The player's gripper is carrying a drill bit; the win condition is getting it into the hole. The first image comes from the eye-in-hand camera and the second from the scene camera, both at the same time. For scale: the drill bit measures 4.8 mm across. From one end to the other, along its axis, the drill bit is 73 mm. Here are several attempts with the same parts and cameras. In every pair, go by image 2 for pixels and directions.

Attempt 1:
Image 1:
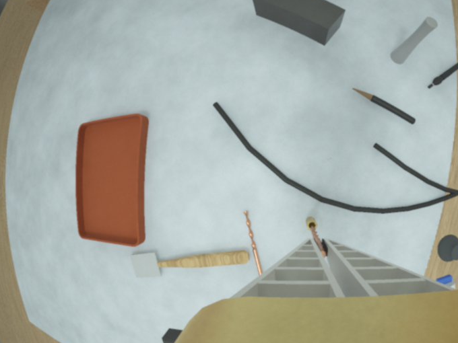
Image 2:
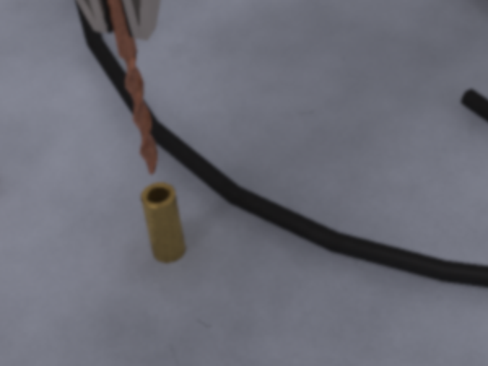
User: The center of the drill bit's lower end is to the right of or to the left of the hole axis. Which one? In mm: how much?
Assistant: 0 mm
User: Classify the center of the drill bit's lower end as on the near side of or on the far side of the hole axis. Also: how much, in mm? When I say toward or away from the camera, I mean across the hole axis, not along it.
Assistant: 0 mm
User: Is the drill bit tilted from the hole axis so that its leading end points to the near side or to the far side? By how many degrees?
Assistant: 0°

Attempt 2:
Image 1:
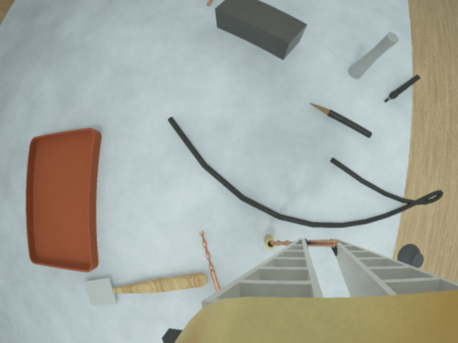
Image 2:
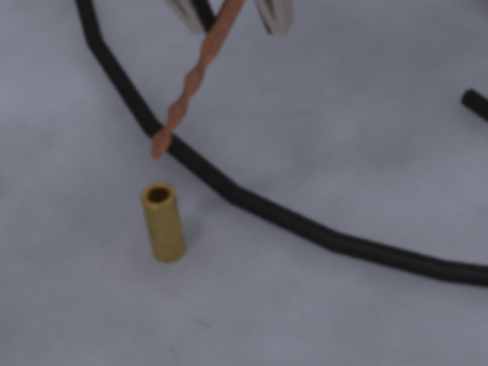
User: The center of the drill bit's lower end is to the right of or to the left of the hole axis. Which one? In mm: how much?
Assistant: Right, 1 mm
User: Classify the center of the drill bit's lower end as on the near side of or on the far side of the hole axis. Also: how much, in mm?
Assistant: Far side, 3 mm
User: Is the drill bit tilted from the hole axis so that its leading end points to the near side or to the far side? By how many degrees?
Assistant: Far side, 8°

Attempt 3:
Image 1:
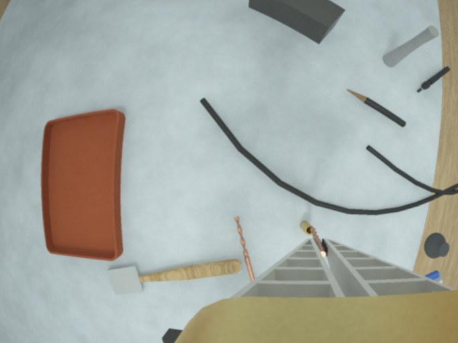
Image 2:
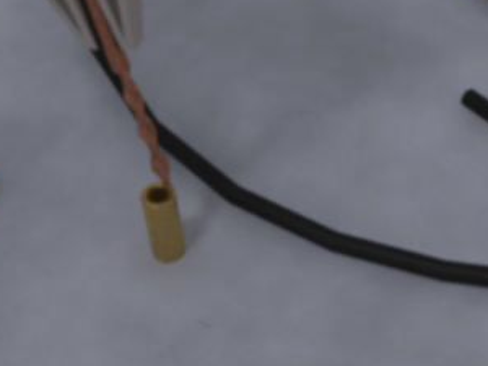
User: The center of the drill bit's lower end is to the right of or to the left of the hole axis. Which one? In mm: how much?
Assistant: Right, 3 mm
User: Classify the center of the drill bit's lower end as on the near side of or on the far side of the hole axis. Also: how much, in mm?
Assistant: Far side, 1 mm
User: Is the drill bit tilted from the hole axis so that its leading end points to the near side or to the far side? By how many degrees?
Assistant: Near side, 6°
